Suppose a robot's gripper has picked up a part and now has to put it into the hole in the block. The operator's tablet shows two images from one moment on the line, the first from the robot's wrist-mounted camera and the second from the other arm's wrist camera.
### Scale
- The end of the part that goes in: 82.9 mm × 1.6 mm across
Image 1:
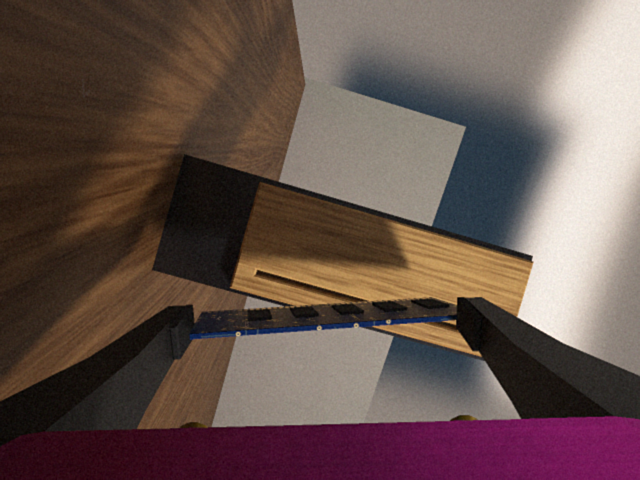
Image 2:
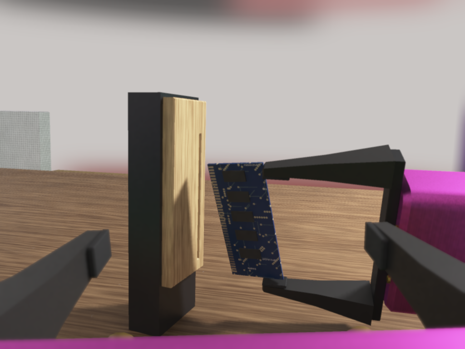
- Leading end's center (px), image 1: [321, 306]
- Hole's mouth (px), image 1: [359, 301]
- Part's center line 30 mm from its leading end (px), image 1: [338, 321]
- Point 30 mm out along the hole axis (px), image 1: [372, 316]
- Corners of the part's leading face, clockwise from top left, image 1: [207, 311], [426, 297], [426, 301], [207, 315]
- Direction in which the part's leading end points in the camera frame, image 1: [-0.16, 0.00, 0.99]
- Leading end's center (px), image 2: [220, 221]
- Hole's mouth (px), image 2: [199, 197]
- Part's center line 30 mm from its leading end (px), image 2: [263, 223]
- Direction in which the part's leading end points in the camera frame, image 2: [-0.90, 0.01, 0.44]
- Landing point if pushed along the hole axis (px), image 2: [201, 219]
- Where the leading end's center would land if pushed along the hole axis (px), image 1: [319, 299]

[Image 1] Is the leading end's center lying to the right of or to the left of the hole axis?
Left

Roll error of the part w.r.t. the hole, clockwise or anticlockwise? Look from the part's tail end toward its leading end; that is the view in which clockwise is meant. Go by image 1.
Anticlockwise

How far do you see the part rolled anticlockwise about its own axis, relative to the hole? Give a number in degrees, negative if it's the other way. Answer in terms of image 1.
+18

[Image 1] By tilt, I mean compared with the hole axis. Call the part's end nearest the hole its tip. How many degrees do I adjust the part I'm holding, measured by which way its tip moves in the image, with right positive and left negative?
6°

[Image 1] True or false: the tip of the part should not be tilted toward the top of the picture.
False

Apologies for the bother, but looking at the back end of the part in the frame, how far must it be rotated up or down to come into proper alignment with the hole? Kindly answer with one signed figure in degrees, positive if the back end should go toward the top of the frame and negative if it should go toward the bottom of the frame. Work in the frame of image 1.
-2°

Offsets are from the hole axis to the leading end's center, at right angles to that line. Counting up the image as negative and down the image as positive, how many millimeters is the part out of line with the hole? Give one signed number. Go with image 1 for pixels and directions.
-1 mm

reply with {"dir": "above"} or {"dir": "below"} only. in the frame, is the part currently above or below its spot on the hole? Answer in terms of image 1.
{"dir": "above"}

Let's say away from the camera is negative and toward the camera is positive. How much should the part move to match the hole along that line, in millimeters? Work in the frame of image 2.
+7 mm
